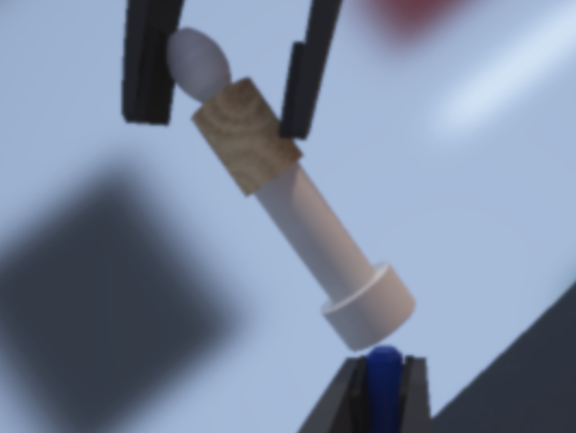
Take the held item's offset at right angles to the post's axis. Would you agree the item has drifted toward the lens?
Yes
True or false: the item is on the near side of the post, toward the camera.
True
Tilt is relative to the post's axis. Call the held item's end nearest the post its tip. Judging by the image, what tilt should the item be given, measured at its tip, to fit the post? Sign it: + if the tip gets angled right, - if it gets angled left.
-33°
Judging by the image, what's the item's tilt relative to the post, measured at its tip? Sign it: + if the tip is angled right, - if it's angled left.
33°
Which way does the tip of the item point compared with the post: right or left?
Right
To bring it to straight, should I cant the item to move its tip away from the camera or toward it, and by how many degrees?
Tip toward the camera, 3°
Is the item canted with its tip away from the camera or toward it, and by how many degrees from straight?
Tip away from the camera, 3°
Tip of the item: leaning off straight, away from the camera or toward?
Away
